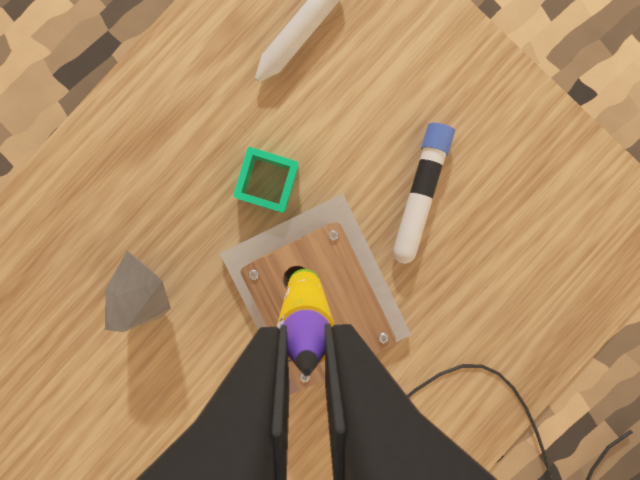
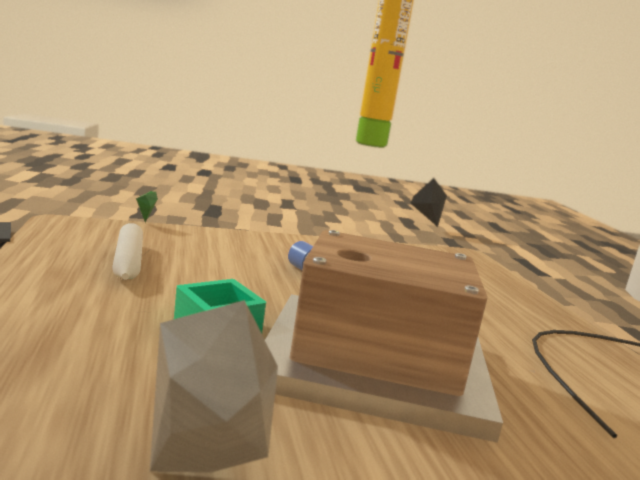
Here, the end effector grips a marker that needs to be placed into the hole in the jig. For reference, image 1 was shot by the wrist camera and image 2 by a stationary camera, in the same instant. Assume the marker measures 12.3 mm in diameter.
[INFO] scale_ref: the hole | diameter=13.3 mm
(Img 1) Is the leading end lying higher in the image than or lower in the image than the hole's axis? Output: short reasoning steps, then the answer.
Leading end at (304, 284), hole at (296, 279)
Gap along the axis ≈ 42.9 mm
Pushed straight in, it lands at (304, 273)
Its miss has a component of 6.3 px toward the top of the picture
Scale that way ≈ 2.07 px/mm
Offset = 6.3 / 2.07 = 3.0 mm
Answer: Higher
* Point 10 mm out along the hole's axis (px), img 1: (296, 282)
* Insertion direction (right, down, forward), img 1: [-0.04, -0.03, 1.00]
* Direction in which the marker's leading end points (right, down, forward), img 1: [-0.04, -0.03, 1.00]
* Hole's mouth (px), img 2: (354, 255)
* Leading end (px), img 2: (371, 145)
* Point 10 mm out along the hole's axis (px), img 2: (358, 231)
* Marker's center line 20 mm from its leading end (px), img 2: (380, 91)
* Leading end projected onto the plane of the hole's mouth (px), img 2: (352, 251)
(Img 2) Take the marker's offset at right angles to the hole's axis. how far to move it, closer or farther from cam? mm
closer, 4.6 mm
